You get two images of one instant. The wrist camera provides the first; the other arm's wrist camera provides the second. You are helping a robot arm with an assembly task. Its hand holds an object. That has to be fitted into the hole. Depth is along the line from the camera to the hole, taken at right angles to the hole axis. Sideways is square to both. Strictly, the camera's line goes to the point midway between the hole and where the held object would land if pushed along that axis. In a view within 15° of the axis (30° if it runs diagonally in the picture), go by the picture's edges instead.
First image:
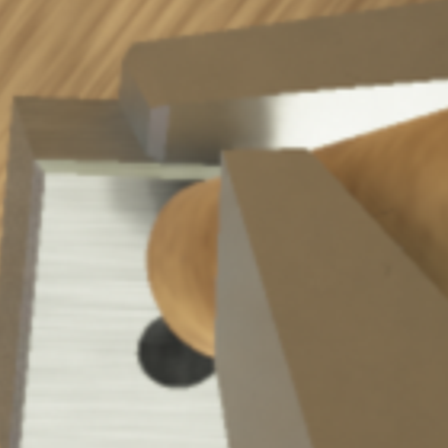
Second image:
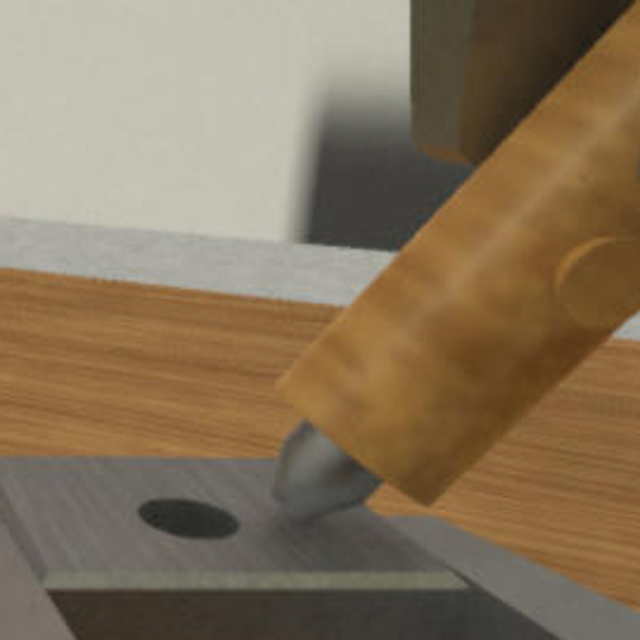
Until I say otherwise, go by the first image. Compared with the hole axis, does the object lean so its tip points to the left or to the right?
Left
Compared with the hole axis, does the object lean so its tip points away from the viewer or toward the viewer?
Away
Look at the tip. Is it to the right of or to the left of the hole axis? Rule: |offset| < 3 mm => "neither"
Right
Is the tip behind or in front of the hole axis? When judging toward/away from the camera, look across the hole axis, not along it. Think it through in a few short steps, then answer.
The first image: tip at [195, 273], hole at [181, 349]
The second image: tip at [287, 505], hole at [188, 518]
Let g be the gap along the axis, d the offset away from the first image's camera, and s the offset to the right in the first image
s ≈ 4.2 mm
In the first image it looks -5.6 mm out along the axis: 0.57 g + 0.82 d - 0.02 s = -5.6
In the second image it looks 2.5 mm out along the axis: 0.92 g - 0.31 d - 0.24 s = 2.5
Solving: g = 1.3 mm, d = -7.6 mm
Answer: In front
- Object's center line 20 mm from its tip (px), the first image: [293, 257]
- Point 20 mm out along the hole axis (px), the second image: [214, 299]
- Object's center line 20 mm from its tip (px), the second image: [459, 333]
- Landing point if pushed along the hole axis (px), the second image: [285, 518]
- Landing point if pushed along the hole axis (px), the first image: [191, 266]
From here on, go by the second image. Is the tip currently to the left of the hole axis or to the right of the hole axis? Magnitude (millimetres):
7.8 mm right
